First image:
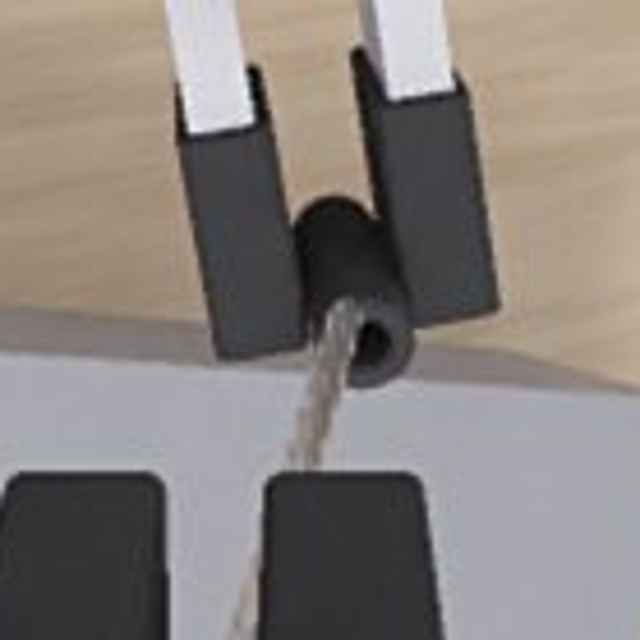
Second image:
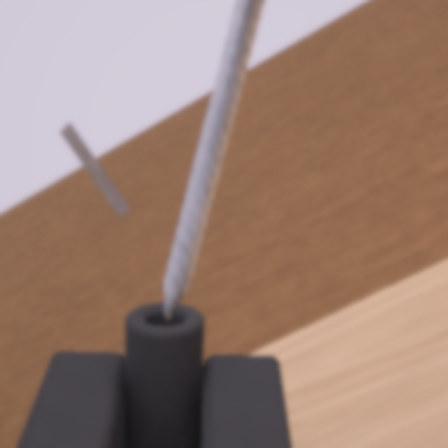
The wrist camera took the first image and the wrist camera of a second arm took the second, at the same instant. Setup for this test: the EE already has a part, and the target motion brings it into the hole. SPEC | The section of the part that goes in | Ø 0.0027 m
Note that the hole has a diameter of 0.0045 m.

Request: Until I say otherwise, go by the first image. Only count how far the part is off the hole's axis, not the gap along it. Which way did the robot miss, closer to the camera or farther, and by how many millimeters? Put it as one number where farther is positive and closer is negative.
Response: -6 mm

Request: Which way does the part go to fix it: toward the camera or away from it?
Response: Away from the camera, 6 mm.

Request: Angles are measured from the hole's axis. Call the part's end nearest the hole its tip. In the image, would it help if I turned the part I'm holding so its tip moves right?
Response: No

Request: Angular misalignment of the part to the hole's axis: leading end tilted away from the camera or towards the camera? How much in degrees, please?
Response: Away, 4°

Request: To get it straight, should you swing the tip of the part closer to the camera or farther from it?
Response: closer

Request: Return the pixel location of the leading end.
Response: (351, 296)

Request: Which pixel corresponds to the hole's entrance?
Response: (366, 346)

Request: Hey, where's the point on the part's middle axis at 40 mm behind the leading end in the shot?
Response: (277, 547)

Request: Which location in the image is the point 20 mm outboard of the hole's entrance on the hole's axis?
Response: (398, 458)

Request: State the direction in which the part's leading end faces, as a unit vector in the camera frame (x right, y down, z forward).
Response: [0.14, -0.27, 0.95]

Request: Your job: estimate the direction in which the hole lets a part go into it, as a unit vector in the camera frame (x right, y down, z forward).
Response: [-0.10, -0.28, 0.96]

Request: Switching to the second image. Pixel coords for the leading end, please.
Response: (167, 317)

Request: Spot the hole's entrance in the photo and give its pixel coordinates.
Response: (164, 316)

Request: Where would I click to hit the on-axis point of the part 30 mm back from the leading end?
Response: (241, 36)

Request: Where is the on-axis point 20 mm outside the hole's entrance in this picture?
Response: (165, 141)

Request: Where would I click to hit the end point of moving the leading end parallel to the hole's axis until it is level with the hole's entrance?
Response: (167, 340)

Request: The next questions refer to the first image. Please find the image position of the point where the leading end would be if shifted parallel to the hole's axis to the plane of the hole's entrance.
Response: (347, 284)

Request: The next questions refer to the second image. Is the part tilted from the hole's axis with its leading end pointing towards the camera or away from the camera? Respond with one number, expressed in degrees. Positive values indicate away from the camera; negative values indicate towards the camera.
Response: 3

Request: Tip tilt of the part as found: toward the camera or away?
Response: As found, the tip is tilted 3° away from the camera.
